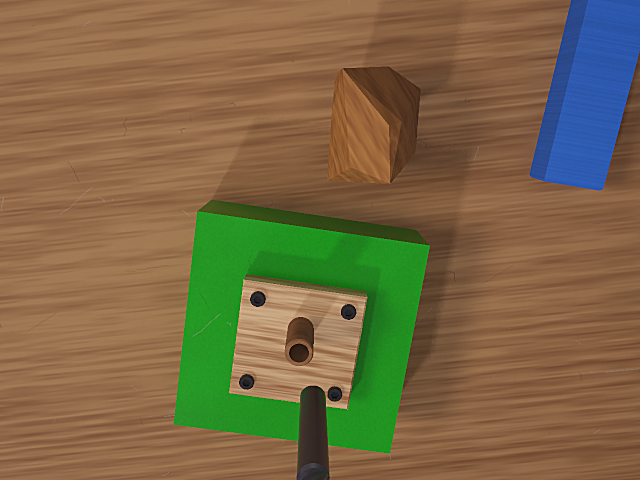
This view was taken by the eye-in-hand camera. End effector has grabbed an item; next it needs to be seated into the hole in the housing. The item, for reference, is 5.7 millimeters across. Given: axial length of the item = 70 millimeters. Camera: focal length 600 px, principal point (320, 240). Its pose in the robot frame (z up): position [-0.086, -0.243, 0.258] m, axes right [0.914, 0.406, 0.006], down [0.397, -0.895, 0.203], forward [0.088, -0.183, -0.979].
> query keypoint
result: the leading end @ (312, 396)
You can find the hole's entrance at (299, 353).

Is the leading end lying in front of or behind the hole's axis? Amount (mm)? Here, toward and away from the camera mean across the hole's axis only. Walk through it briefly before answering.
Leading end at (312, 396), hole at (299, 353)
Gap along the axis ≈ 44.8 mm
Pushed straight in, it lands at (313, 326)
Its miss has a component of 27.1 px toward the viewer
Scale that way ≈ 3.19 px/mm
Offset = 27.1 / 3.19 = 8.5 mm
Answer: 8.5 mm in front

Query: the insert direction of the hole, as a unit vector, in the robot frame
[0.00, 0.00, -1.00]

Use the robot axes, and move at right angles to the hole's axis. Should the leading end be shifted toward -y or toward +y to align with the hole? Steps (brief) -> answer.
Move to the right ≈ -4.0 mm, along [0.93, 0.36, 0.00]
Move away from the viewer ≈ 8.5 mm, along [0.36, -0.93, 0.00]
y: -4.0 × 0.36 + 8.5 × -0.93 = -9.3 mm
Answer: -y

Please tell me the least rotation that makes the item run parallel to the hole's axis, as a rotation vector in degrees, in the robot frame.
[0, 0, 0]

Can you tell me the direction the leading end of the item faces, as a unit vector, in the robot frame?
[-0.01, 0.00, -1.00]

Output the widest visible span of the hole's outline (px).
20

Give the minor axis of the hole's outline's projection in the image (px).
19

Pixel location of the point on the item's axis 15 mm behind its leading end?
(313, 430)

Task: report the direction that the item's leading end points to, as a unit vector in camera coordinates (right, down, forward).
[-0.01, -0.20, 0.98]

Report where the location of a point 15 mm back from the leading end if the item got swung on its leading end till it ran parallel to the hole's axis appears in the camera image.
(312, 430)

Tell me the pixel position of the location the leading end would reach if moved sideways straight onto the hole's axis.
(293, 430)

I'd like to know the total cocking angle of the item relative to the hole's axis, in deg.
0
